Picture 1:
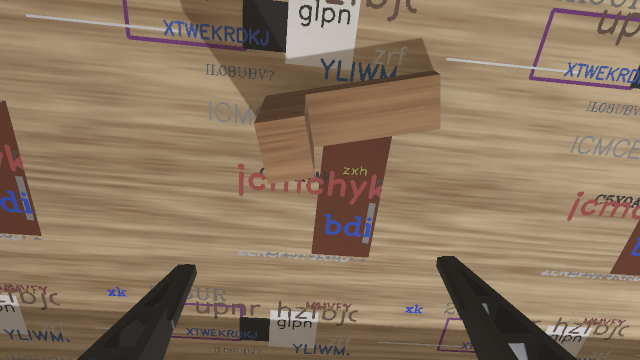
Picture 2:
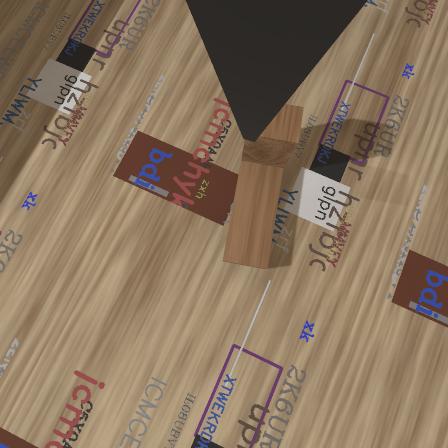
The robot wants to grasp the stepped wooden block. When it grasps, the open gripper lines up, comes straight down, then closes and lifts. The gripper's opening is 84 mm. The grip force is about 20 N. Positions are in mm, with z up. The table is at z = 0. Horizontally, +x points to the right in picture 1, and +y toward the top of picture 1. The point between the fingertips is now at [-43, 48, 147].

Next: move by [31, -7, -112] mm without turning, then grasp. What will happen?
A finger hits the stepped wooden block on the way in.
